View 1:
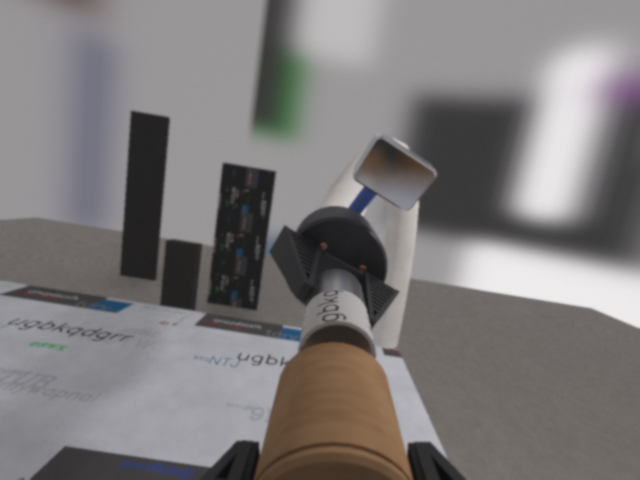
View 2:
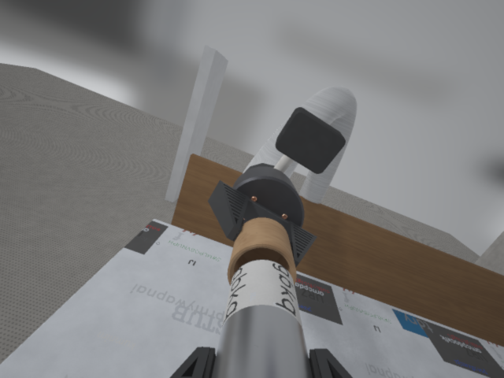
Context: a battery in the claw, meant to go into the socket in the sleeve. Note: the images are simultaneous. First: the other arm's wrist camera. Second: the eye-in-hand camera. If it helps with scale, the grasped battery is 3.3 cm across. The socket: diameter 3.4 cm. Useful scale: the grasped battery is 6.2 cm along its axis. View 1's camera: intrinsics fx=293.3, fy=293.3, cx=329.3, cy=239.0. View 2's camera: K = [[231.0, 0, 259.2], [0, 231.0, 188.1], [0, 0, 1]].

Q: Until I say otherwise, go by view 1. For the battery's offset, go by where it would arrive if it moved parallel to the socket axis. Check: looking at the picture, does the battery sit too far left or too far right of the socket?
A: Too far right

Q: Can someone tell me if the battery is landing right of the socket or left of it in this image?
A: It's landing right of it.

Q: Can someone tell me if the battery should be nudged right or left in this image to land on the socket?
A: It should be nudged left.

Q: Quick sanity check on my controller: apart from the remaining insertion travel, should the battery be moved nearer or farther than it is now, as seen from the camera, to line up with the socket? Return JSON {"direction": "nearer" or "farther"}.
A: {"direction": "farther"}

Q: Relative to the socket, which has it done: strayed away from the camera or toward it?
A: toward
